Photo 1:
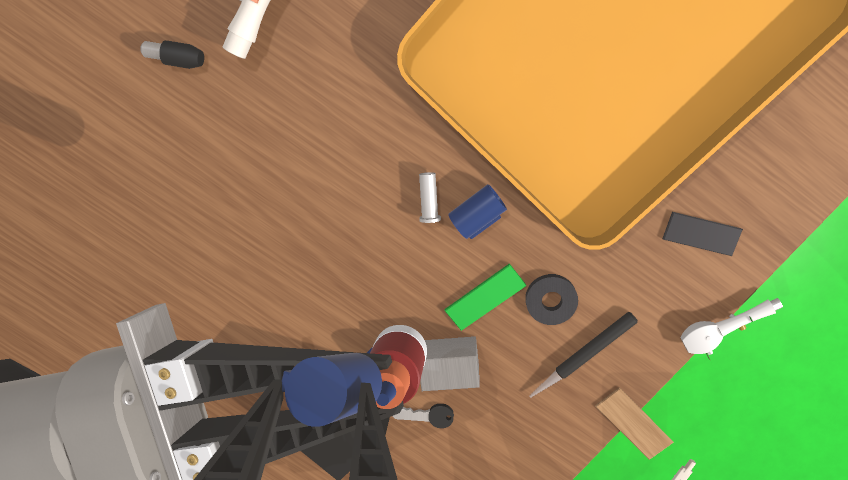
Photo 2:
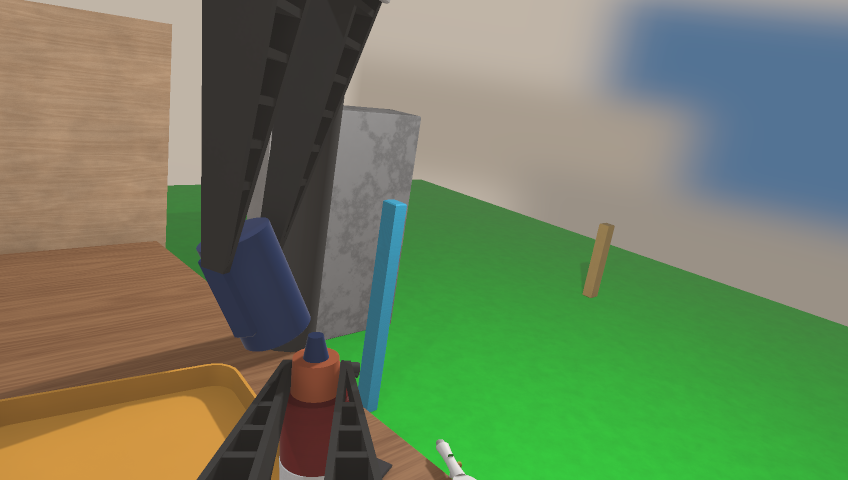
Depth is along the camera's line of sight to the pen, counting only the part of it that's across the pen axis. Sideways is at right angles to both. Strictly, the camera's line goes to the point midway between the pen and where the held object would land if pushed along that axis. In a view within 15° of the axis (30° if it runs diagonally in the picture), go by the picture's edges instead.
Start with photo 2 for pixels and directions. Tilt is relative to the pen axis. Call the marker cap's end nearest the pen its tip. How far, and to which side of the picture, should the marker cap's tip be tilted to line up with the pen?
20° to the left
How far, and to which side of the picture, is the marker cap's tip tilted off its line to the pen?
20° to the right
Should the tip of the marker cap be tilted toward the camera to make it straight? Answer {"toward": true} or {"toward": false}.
{"toward": true}
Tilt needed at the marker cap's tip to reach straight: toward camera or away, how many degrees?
Toward, 3°
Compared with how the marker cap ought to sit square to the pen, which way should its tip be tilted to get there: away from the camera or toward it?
Toward it
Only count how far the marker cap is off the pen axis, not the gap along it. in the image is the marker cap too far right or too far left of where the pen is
too far left
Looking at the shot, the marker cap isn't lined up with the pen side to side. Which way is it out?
Left
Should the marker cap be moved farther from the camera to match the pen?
Yes
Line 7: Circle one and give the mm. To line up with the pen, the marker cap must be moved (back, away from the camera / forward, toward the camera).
Back, away from the camera, 5.1 mm
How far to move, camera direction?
5.1 mm away from the camera.
